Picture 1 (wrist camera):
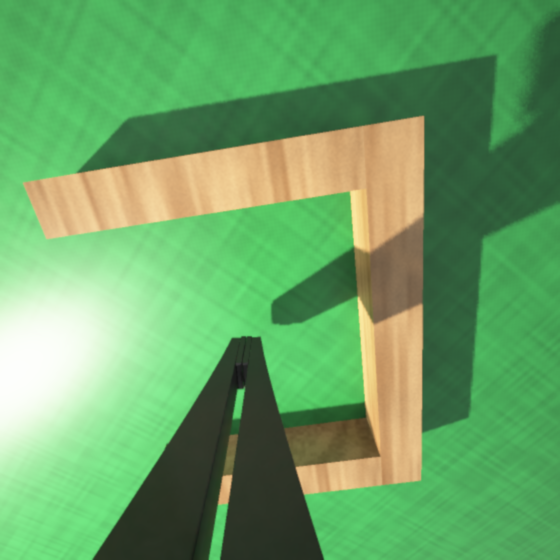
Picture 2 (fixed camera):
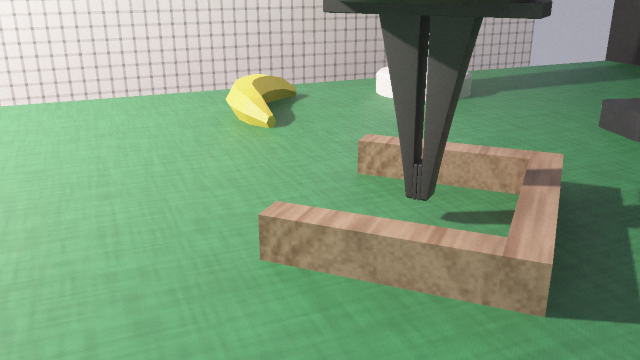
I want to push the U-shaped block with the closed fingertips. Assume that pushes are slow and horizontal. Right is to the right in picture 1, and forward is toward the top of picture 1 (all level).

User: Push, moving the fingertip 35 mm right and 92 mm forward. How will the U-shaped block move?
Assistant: It slides, and turns clockwise by about 10° (seen from above).

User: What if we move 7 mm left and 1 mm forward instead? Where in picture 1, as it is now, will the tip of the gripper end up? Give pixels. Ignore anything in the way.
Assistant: (228, 344)
